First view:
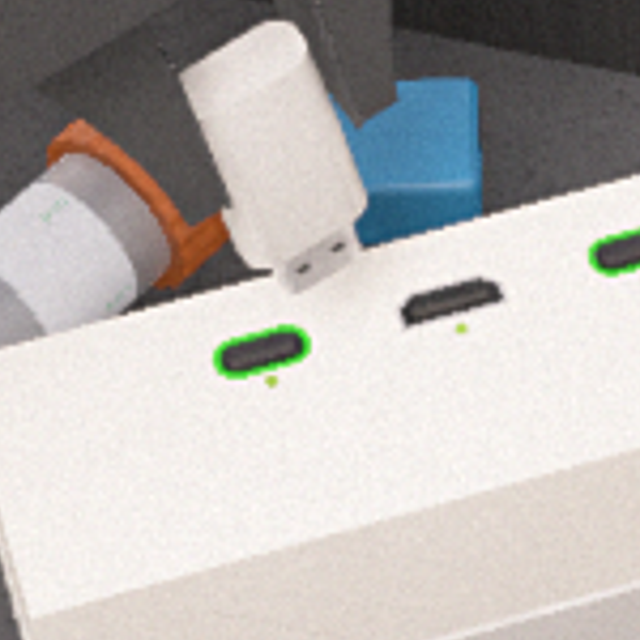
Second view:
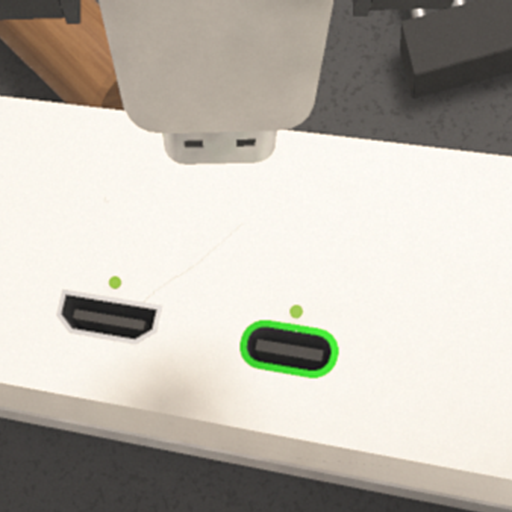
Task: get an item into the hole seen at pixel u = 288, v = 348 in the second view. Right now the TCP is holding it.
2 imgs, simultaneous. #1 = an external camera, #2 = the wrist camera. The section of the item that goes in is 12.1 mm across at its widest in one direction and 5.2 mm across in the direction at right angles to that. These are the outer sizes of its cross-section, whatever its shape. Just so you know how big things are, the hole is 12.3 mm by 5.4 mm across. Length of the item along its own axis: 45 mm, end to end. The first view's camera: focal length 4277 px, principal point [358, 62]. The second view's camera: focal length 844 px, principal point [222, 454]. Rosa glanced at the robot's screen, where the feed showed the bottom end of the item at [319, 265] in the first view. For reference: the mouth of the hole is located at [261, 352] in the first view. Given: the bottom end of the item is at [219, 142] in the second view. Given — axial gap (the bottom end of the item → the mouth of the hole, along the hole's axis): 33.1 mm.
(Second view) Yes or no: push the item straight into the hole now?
No. Tilt the item's top 8.3° to the left and 4.2° further from the camera, pivoting on its tip. Turn it 13.5° clockwise, as seen from its top. Shift the item 14.8 mm nearer to the camera. Then push it straight in.
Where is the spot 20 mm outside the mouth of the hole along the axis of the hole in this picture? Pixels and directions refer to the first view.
[249, 265]
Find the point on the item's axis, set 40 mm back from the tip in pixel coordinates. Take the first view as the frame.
[248, 90]
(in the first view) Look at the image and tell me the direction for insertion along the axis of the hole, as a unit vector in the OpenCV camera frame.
[0.06, 0.64, 0.76]
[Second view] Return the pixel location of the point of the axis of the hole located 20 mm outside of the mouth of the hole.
[273, 305]
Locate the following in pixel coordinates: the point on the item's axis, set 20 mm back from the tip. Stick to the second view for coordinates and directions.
[217, 27]
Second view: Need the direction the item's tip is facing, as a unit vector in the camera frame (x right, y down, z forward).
[0.01, 0.11, 0.99]
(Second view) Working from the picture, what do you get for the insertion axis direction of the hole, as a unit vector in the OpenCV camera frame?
[0.17, 0.14, 0.98]
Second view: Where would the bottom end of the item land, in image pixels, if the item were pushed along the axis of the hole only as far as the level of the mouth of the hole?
[258, 255]
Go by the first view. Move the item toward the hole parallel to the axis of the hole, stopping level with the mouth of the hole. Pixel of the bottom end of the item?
[336, 410]
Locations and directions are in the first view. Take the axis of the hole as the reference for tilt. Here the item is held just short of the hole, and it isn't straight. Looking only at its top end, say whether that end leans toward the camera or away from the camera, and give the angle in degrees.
Toward the camera, 2.2°
